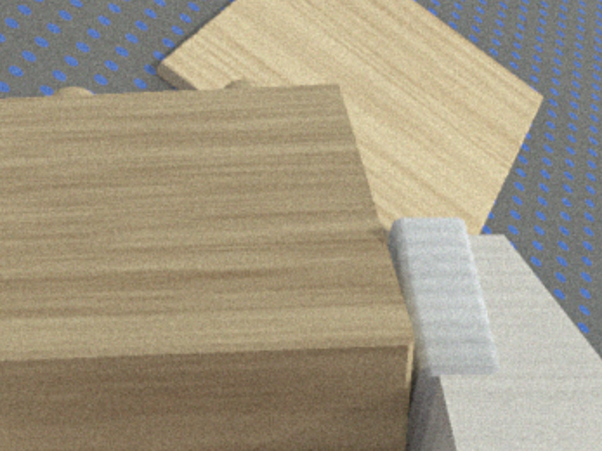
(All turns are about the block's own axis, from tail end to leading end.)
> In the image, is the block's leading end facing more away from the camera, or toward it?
Away
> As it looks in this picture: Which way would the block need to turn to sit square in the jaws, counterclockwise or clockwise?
Clockwise
